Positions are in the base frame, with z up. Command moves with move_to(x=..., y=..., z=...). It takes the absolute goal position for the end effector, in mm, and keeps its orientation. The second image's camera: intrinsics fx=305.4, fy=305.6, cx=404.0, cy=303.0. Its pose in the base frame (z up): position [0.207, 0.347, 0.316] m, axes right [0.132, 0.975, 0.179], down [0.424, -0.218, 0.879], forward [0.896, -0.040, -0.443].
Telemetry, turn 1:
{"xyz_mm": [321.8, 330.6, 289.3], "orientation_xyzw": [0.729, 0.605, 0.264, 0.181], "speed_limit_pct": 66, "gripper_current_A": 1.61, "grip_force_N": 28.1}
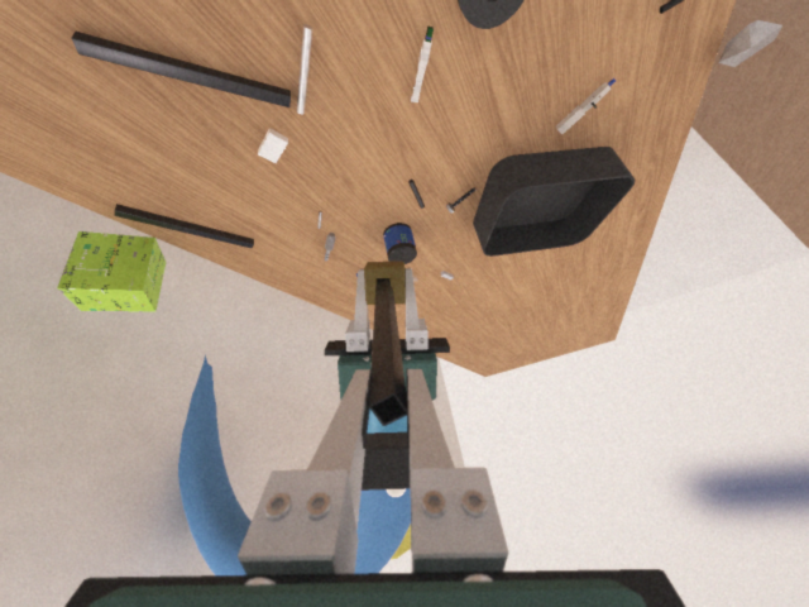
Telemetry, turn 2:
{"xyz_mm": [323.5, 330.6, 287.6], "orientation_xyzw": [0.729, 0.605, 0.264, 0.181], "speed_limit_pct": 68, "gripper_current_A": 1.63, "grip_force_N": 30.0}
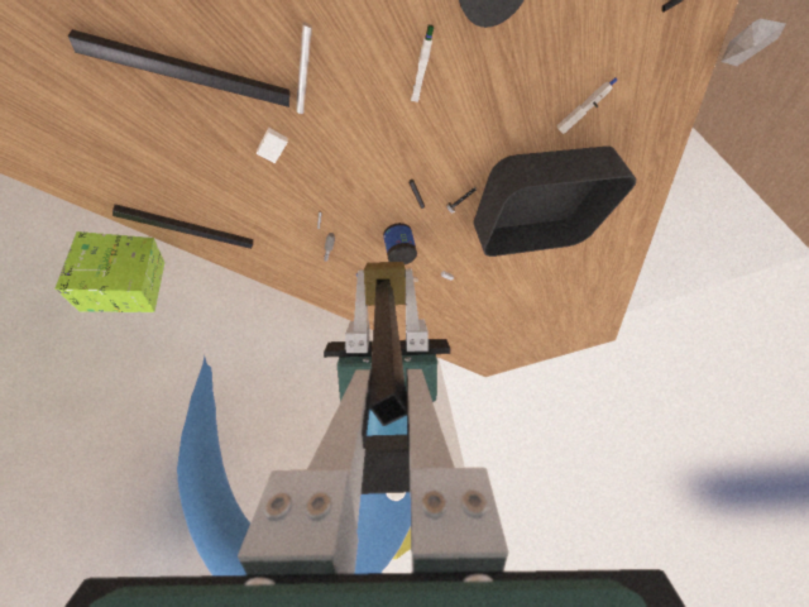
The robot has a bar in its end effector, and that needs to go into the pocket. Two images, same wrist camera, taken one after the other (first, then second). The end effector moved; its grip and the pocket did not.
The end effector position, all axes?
[323.5, 330.6, 287.6]
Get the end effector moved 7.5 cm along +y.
move_to(x=323.5, y=405.6, z=287.6)
